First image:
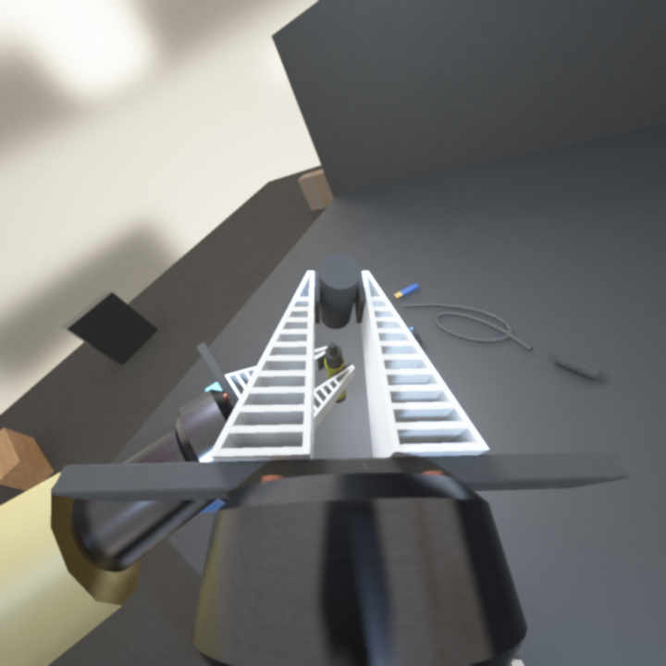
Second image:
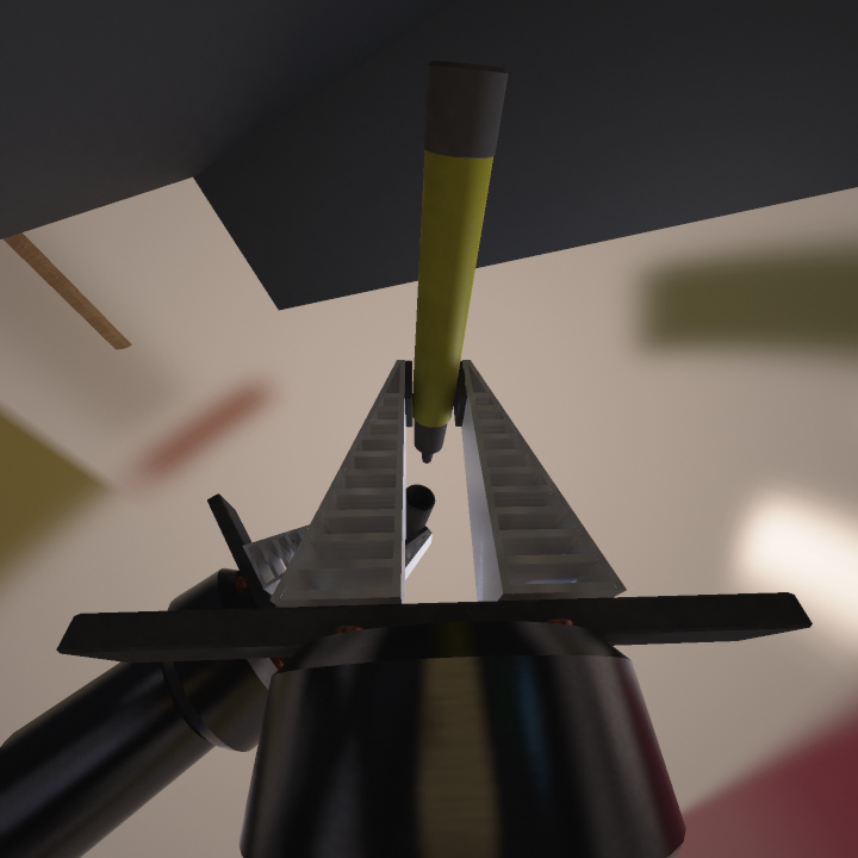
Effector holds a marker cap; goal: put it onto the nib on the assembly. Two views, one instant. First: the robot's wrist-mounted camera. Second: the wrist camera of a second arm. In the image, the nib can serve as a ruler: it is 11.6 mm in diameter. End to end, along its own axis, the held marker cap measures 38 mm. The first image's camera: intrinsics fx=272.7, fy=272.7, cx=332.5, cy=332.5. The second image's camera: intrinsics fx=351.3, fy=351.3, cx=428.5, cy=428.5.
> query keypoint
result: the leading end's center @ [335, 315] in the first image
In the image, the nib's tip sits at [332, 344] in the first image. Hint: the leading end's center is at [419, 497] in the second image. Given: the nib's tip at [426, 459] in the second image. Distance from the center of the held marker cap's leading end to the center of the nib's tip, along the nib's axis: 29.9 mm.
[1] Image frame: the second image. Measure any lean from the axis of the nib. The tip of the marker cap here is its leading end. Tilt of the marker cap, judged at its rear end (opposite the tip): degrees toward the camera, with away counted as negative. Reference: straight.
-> 3°
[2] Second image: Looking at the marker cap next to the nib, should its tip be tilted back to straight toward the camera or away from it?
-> Its tip should be tilted back toward the camera.
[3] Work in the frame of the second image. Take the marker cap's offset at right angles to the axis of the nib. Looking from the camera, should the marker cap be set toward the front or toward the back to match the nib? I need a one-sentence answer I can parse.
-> It should be set toward the front.
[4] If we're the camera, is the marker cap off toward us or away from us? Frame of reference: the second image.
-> away from us
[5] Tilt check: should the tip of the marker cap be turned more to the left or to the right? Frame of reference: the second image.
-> left
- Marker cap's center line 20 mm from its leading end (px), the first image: [337, 295]
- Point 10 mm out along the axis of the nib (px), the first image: [331, 336]
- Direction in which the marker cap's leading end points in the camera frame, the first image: [-0.03, 0.35, 0.94]
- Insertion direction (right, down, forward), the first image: [0.05, 0.49, 0.87]
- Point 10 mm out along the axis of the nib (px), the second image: [425, 475]
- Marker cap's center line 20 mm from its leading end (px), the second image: [410, 521]
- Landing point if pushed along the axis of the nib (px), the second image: [423, 453]
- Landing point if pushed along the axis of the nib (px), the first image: [337, 343]
